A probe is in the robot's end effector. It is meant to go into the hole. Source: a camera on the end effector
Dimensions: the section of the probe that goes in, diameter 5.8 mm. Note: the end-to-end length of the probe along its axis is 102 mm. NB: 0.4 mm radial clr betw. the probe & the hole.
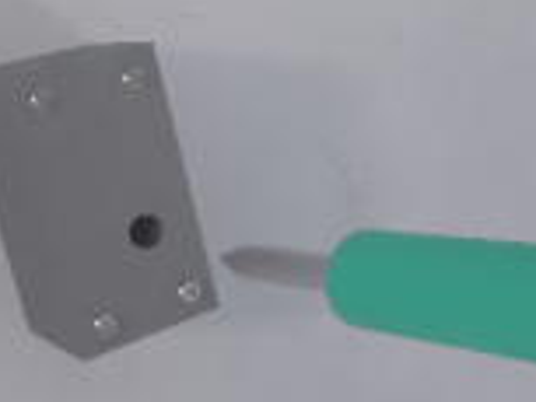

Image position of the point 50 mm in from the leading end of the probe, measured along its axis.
(409,284)
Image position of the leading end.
(221,258)
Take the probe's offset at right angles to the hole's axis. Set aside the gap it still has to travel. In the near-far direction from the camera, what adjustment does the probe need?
Move it nearer the camera.
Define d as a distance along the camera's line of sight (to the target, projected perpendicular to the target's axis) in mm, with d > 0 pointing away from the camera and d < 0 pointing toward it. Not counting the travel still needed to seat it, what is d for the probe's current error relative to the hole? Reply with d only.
1.5
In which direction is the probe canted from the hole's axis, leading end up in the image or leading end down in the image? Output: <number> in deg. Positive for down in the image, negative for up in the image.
4
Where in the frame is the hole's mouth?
(146,231)
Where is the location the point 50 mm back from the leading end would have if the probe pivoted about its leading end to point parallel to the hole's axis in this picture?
(398,310)
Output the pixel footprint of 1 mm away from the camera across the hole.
5.1
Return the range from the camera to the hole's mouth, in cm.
21.3 cm
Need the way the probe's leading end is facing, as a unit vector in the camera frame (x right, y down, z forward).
[-0.66, -0.04, 0.75]
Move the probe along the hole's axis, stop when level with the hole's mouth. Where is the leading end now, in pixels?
(152,237)
